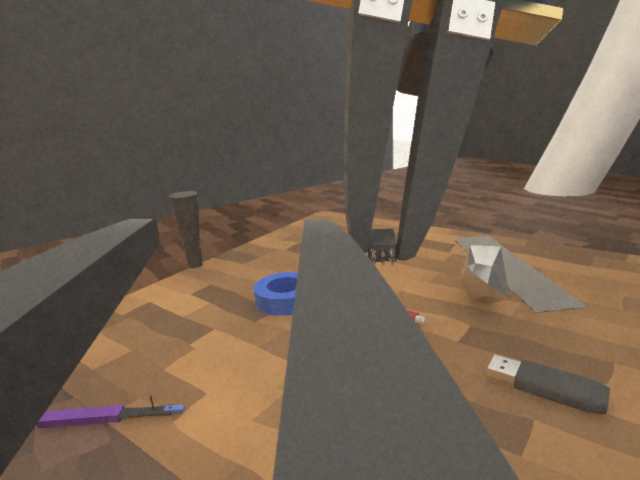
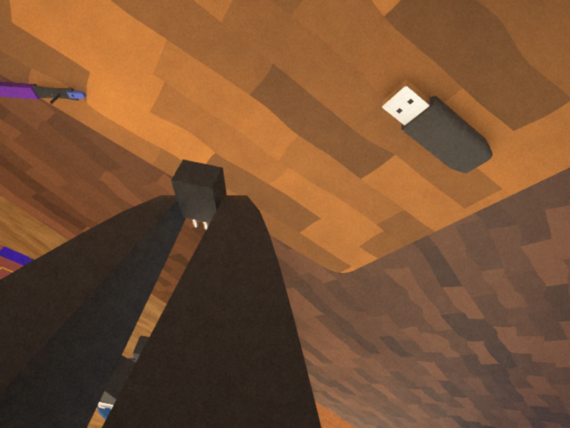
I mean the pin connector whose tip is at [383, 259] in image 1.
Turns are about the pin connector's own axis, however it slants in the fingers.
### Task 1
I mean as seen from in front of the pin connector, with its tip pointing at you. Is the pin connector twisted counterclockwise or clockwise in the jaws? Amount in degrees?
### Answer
14° counterclockwise

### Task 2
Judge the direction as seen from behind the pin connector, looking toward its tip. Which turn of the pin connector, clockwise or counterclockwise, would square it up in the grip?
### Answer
counterclockwise

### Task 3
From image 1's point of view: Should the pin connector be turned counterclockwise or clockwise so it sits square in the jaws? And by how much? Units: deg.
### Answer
14° clockwise

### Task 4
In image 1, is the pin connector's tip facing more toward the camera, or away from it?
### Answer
toward

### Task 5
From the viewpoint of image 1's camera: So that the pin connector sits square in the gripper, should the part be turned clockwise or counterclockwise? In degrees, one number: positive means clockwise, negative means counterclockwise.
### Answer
14
